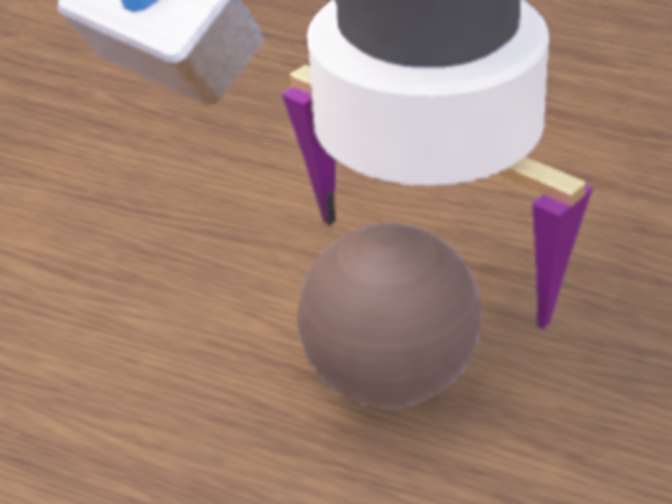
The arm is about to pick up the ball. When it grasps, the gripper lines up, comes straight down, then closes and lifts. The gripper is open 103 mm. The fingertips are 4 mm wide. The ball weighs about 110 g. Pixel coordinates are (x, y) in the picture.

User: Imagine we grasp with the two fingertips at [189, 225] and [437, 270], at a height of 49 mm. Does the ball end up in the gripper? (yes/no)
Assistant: no
